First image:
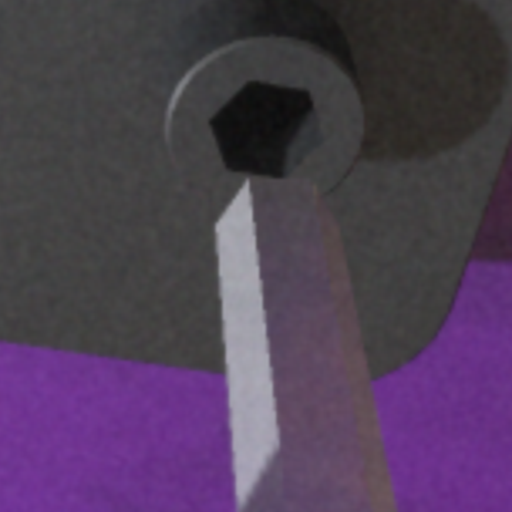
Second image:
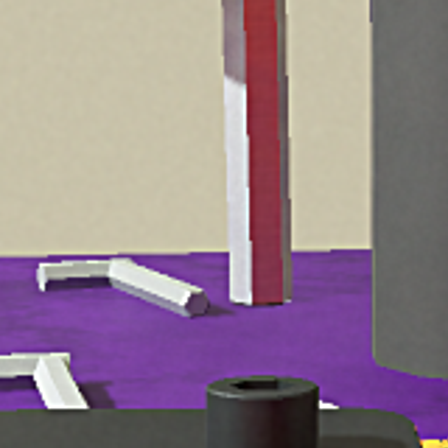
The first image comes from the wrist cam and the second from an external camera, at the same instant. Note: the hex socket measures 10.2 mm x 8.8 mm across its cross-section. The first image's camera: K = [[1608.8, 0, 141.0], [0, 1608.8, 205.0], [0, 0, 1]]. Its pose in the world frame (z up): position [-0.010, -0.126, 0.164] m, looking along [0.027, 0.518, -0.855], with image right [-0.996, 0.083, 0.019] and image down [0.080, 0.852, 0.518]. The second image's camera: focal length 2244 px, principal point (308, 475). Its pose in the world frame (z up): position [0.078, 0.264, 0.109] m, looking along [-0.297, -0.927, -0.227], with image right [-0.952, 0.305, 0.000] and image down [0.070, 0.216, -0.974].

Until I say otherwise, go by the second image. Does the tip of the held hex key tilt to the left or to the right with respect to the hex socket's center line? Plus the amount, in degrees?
Right, 1.2°
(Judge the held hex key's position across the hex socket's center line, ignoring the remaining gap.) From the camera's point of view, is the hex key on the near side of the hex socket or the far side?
The near side.
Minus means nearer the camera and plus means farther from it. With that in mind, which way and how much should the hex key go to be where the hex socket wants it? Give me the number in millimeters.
+1.1 mm
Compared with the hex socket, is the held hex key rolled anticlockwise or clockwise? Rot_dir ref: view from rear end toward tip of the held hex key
Anticlockwise
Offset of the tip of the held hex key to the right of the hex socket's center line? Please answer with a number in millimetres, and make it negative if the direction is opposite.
0.0
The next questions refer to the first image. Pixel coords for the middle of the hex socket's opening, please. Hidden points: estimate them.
(266, 130)
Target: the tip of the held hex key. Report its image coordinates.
(276, 221)
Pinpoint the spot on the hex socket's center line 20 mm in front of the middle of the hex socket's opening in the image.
(289, 259)
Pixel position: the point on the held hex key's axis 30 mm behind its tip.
(311, 470)
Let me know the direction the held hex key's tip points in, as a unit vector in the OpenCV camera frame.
[0.00, -0.51, 0.86]
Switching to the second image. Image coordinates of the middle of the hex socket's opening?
(262, 385)
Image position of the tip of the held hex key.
(261, 303)
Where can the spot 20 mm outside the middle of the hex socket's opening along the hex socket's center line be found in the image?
(261, 255)
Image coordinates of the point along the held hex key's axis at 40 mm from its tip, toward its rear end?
(254, 33)
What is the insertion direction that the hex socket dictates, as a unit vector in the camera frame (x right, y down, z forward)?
[0.00, 0.97, 0.23]
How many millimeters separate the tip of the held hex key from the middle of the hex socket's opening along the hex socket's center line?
12.9 mm
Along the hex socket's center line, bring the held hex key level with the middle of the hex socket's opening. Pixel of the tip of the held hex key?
(262, 386)
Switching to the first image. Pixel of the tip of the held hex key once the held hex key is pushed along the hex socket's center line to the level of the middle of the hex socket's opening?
(263, 141)
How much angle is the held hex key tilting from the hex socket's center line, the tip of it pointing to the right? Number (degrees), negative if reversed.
0.9
